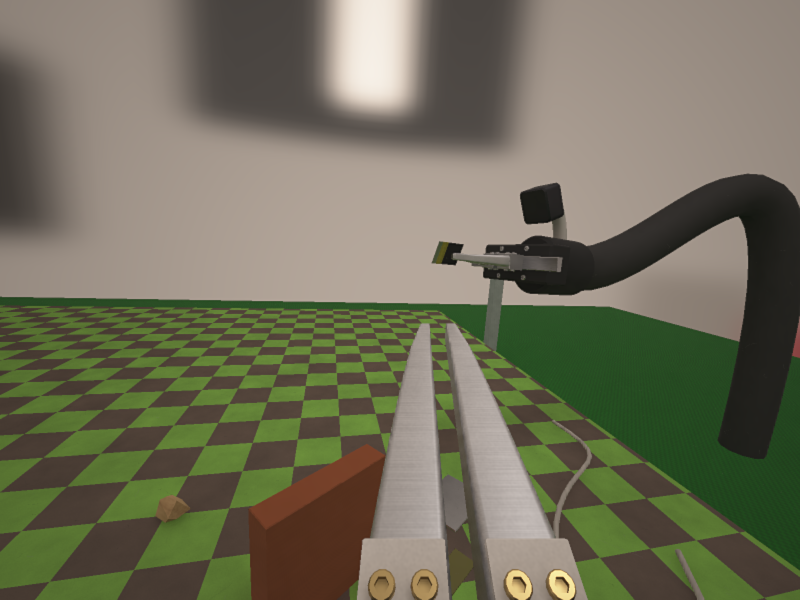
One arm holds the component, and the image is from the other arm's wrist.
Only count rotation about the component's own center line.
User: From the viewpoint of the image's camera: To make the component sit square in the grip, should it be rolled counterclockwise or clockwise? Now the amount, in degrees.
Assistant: 26° counterclockwise
